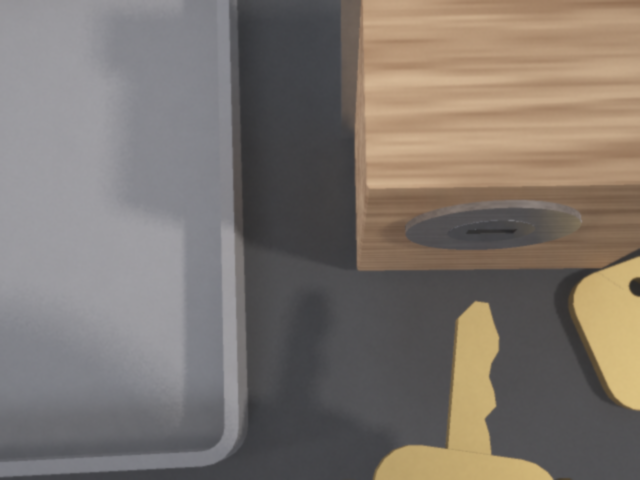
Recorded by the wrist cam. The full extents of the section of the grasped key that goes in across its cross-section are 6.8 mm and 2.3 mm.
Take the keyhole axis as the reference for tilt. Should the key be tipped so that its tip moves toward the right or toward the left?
Its tip should move toward the left.
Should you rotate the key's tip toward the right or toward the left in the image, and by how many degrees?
Toward the left, 7°
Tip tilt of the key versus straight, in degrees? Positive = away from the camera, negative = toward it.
+5°
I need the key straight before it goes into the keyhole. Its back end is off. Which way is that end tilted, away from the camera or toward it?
Toward the camera.
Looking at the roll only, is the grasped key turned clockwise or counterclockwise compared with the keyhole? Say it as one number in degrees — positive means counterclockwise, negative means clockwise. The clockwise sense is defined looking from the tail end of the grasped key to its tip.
-2
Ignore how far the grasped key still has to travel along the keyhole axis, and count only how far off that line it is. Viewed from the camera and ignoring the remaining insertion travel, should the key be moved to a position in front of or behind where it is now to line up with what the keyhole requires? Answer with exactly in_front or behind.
in_front
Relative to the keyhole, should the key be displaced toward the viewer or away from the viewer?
Toward the viewer
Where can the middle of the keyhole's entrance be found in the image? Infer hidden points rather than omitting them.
(490, 231)
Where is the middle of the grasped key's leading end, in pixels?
(480, 303)
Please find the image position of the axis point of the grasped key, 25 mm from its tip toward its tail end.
(468, 468)
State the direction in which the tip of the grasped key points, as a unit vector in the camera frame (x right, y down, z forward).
[0.14, -0.95, 0.28]
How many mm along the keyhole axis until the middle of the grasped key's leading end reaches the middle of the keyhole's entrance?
9.7 mm
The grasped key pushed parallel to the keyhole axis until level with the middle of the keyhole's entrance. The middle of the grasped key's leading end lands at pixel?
(476, 243)
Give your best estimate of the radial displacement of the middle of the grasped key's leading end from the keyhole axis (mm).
8.1 mm
